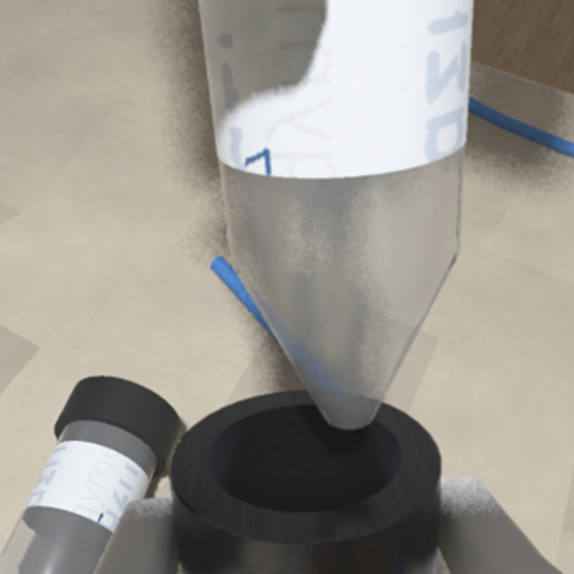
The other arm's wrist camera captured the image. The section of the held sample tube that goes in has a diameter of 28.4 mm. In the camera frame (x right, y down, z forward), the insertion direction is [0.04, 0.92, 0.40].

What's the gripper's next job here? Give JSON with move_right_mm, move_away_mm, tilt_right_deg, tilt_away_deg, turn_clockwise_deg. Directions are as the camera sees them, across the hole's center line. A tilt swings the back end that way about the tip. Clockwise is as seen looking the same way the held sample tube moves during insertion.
{"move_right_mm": -6.8, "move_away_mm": 3.0, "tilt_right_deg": 2, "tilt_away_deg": 6, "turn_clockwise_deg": 0}
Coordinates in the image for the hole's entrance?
[304, 451]
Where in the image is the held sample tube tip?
[349, 414]
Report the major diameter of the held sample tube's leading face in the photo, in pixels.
50
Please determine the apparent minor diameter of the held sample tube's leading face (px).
29
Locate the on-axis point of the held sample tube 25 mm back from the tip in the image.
[343, 251]
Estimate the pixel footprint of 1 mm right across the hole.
6.6
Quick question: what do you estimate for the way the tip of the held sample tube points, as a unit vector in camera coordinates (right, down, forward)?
[0.08, 0.87, 0.49]
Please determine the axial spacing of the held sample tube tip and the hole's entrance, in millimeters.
8.1
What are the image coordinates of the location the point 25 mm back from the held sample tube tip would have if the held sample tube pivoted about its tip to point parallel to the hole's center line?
[348, 244]
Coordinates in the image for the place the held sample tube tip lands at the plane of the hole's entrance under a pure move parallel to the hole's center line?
[349, 462]
